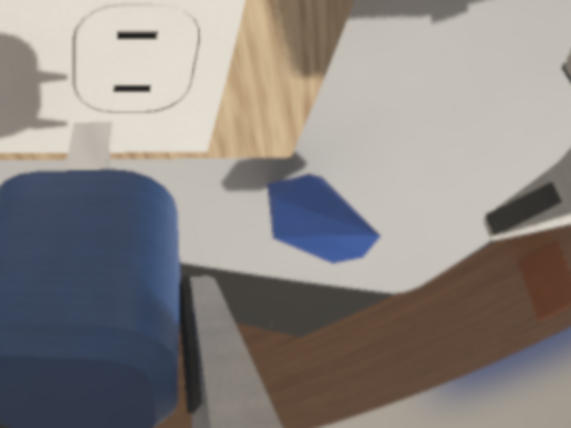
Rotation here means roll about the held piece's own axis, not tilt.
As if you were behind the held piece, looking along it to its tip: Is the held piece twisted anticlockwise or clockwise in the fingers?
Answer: Anticlockwise

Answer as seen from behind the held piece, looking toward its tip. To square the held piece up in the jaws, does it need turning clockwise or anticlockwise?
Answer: Clockwise
